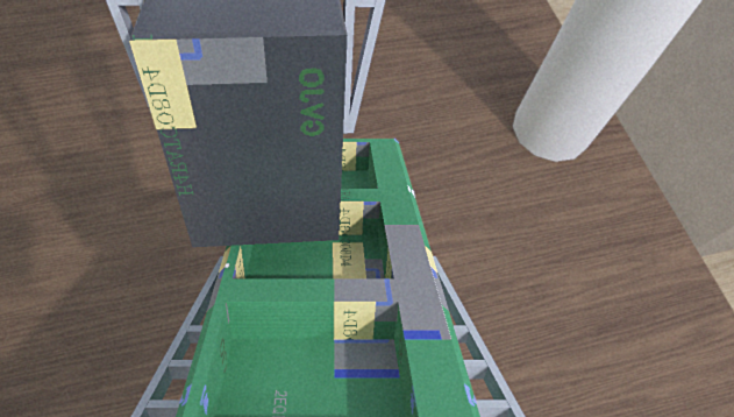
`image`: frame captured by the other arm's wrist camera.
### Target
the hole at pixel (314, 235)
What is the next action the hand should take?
Tilt the held object's rear end 14.6° away from the camera, pivoting on its leading end. Twist it 4.5° clockwise, as seen from its rear end. Move the held object 13.1 mm right and 14.6 mm towards the camera. Then slide it straight in.
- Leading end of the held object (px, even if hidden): [266, 196]
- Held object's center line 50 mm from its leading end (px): [246, 19]
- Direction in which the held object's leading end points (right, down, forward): [-0.01, 0.62, 0.78]
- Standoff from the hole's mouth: 5.3 mm
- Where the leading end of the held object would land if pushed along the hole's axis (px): [267, 211]
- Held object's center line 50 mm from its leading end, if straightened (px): [250, 1]
